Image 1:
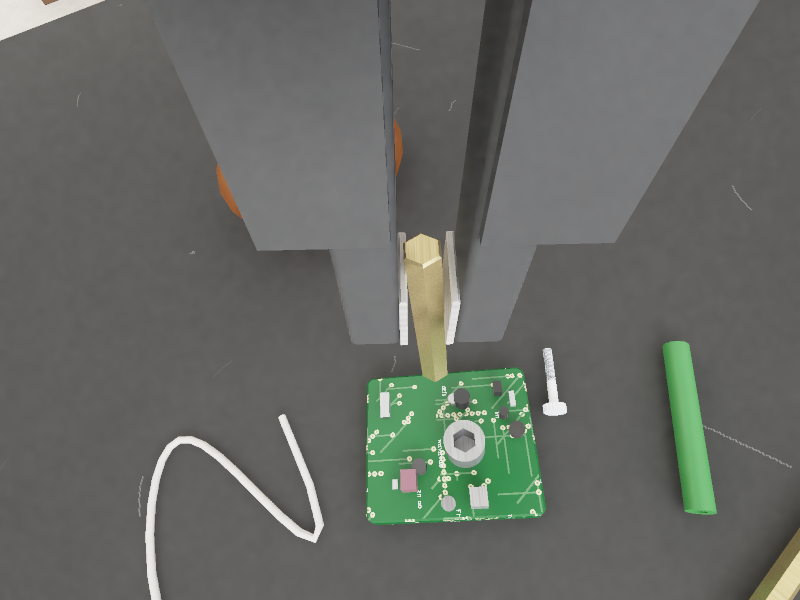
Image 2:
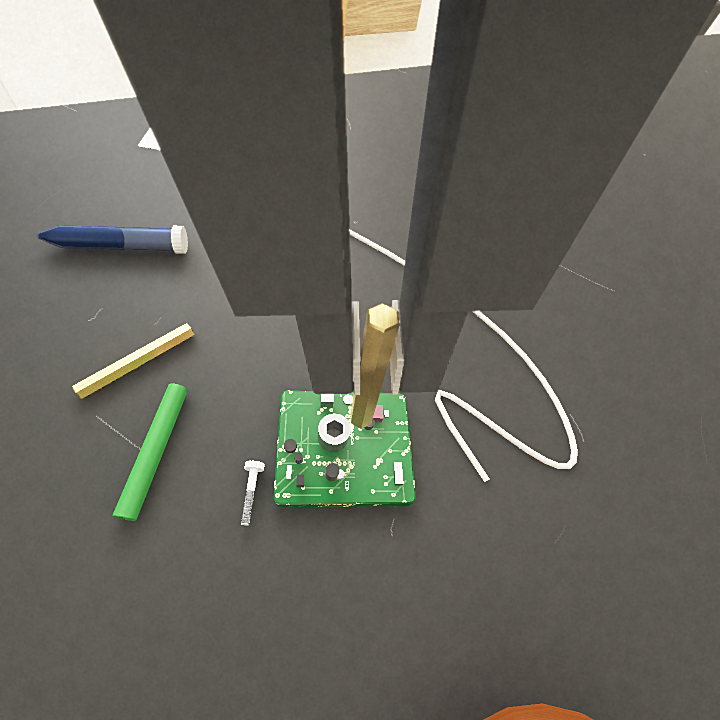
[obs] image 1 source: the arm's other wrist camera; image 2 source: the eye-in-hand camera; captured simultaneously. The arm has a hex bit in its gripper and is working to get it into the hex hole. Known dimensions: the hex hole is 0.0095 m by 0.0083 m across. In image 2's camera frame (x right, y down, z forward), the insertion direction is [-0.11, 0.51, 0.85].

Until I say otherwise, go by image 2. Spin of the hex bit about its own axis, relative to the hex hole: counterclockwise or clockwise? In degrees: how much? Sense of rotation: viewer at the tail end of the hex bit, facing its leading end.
1 degree clockwise
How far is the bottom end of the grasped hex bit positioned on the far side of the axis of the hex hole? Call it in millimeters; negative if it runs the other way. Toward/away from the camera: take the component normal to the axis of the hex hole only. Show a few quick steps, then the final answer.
Image 2: leading end at (360, 418), hex hole at (334, 428)
Image 1: leading end at (434, 369), hex hole at (464, 440)
Let g be the gap along the axis, d the offset away from image 2's camera, and s the offset to the right in image 2
s ≈ 10.0 mm
In image 2 it looks 5.8 mm out along the axis: 0.36 g + 0.93 d - 0.06 s = 5.8
In image 1 it looks 22.9 mm out along the axis: 0.24 g - 0.94 d + 0.26 s = 22.9
Solving: g = 44.3 mm, d = -10.3 mm
Final answer: -10.3
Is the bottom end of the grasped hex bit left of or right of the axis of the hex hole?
right
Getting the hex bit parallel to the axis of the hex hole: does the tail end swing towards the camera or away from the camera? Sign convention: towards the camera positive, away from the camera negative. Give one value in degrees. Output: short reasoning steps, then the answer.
Leading end at (360, 418)
50 mm back along its center line: (375, 351)
If it were straight, that would be at (382, 351)
The difference has a component of 1.6 px towards the camera
At about 2.92 px/mm, that's 1.6 / 2.92 = 0.5 mm
Its tail end leans asin(0.5 / 50) = 1° that way, so its leading end points away from the camera
Final answer: -1
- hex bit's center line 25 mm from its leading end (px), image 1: (431, 336)
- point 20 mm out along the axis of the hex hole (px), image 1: (462, 426)
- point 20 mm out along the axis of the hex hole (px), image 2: (337, 412)
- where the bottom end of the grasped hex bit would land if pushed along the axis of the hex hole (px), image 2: (349, 453)
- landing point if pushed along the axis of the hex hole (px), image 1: (443, 410)
